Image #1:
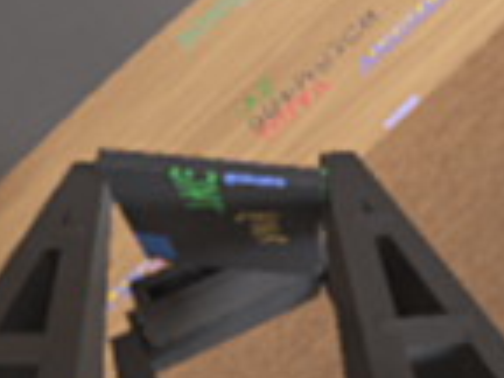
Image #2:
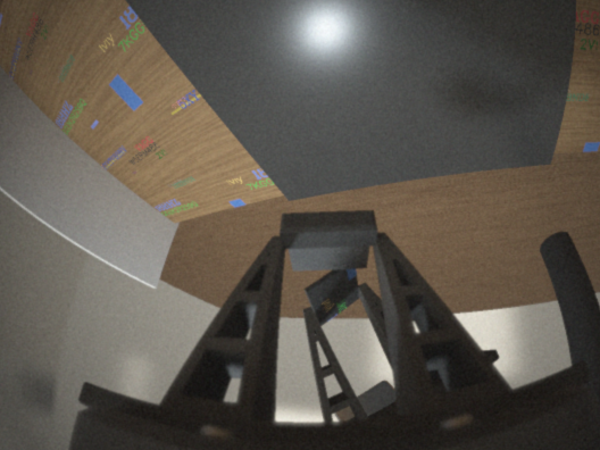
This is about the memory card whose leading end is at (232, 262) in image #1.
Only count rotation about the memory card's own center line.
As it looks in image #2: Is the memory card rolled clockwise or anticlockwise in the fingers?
anticlockwise
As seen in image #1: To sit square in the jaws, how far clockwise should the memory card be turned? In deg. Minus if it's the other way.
-10
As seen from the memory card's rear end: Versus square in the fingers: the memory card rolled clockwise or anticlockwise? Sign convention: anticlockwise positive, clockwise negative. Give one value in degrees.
-10
